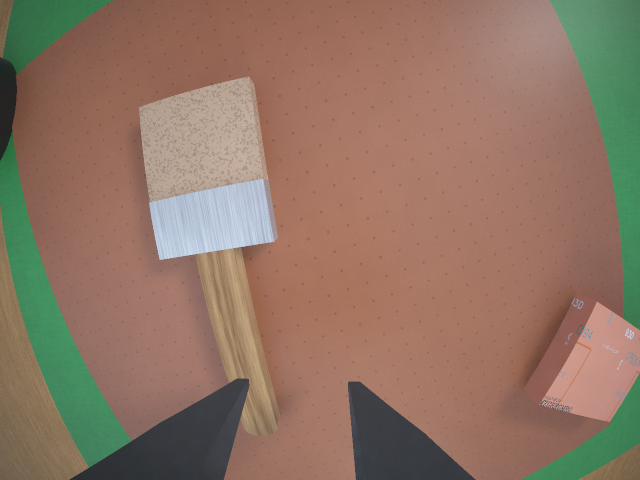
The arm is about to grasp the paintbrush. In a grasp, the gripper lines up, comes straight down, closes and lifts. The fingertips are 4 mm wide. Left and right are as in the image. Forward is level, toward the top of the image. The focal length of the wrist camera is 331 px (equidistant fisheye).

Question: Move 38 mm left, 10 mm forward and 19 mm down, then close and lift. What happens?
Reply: It's held firmly, and lifts cleanly.

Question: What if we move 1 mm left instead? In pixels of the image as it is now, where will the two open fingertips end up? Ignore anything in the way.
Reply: (246, 381) and (345, 384)

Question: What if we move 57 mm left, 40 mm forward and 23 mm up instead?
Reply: (87, 305) and (181, 314)

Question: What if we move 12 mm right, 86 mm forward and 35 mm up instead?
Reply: (248, 165) and (411, 166)

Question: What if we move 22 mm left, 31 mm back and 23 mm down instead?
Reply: (222, 404) and (300, 410)
